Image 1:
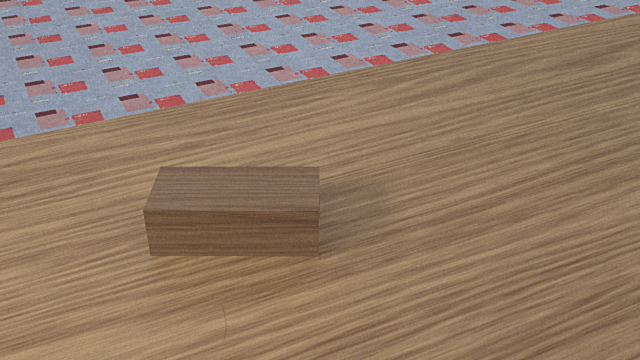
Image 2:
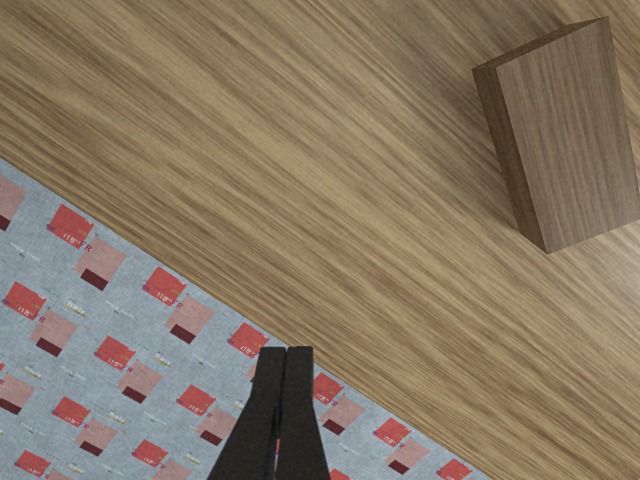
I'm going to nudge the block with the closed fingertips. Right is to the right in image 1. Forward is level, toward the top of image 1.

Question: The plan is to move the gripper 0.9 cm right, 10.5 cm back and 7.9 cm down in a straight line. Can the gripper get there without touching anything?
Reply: No.
